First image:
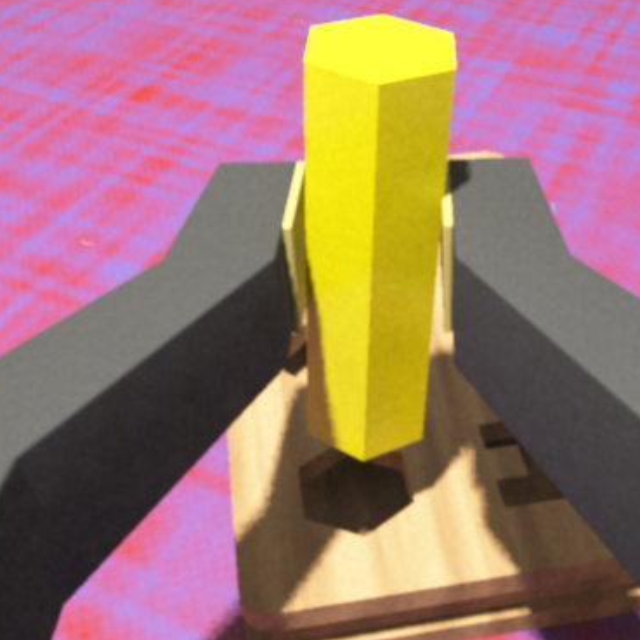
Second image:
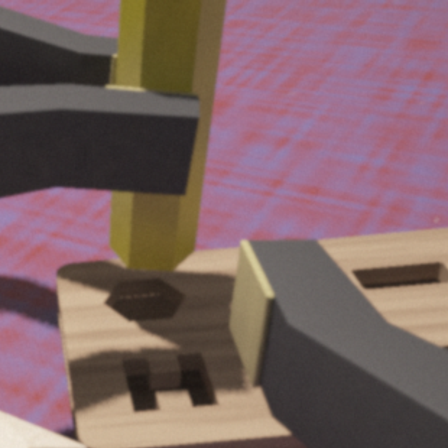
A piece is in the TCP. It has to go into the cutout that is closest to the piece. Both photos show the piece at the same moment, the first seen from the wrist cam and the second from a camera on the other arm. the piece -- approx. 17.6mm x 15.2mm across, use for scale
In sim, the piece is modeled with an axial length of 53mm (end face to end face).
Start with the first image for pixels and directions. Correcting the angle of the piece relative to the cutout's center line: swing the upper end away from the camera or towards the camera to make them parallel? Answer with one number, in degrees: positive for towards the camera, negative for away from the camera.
3

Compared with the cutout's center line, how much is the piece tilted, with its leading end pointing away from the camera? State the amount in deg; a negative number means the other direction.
-3

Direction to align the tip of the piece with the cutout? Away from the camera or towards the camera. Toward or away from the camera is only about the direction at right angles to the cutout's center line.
Towards

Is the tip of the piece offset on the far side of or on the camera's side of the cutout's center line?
Far side

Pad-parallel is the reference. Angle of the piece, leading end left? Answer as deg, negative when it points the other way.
4

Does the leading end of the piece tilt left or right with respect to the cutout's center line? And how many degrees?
Left, 3°

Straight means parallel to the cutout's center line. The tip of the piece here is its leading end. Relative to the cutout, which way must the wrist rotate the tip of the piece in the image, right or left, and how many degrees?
Right, 3 degrees

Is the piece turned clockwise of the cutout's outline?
Yes.

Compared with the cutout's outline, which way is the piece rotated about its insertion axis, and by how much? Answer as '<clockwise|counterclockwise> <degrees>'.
clockwise 11
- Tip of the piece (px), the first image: (366, 412)
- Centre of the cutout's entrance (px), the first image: (355, 484)
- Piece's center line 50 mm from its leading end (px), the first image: (380, 73)
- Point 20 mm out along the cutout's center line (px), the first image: (350, 389)
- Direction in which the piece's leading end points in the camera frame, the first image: [-0.04, 0.81, 0.59]
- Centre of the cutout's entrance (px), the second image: (144, 299)
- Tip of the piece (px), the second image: (151, 248)
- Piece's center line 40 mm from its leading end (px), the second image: (167, 57)
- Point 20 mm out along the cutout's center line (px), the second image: (145, 218)
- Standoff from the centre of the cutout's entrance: 14 mm
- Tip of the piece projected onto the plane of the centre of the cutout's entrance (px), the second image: (150, 304)
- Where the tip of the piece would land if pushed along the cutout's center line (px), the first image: (368, 477)

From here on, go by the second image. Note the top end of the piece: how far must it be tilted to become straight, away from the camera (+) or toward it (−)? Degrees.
3°

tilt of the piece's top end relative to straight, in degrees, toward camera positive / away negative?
+3°

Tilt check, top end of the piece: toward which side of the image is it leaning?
Right

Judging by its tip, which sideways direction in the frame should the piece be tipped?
Right
